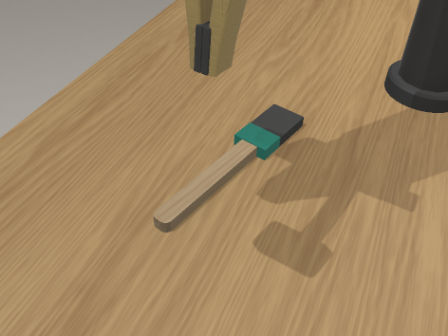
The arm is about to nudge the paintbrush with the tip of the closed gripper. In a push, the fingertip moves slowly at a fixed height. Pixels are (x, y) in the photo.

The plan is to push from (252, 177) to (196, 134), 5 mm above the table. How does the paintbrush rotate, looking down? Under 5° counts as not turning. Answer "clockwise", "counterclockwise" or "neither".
clockwise
